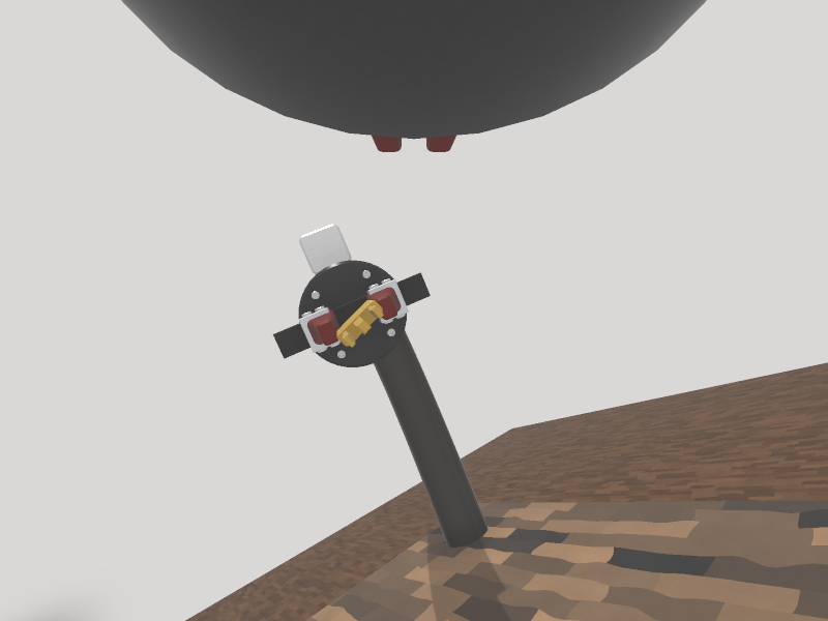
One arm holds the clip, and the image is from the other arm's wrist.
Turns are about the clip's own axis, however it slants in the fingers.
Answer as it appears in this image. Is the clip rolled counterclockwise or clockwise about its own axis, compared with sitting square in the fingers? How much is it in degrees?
22° counterclockwise
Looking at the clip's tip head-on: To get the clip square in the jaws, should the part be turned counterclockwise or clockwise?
clockwise
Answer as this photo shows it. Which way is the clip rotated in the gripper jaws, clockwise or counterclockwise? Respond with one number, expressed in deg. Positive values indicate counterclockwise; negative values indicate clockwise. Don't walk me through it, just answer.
22
